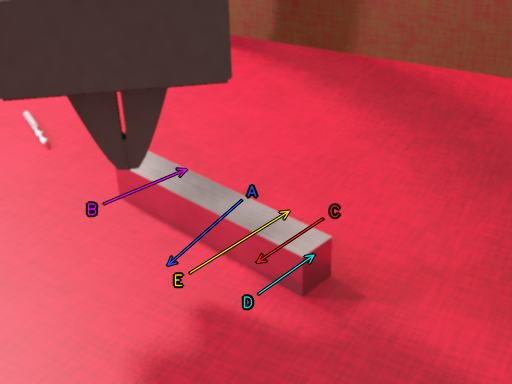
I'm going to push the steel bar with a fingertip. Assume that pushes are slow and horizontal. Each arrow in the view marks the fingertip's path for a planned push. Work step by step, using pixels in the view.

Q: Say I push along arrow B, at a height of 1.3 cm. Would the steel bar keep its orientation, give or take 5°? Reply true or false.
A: Center of mass: [214, 214]
Path: [104, 203] to [185, 169]
Looking along the push, its line passes 6.8 cm left of the center of mass.
Pushing on the left turns it clockwise.
Answer: false
